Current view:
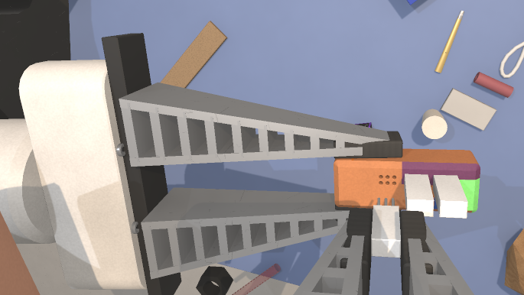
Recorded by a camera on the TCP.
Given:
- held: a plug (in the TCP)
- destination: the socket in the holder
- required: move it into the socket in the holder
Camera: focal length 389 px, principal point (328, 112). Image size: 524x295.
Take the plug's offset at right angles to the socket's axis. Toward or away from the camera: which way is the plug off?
Away from the camera
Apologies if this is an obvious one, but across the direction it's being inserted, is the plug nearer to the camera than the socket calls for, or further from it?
further
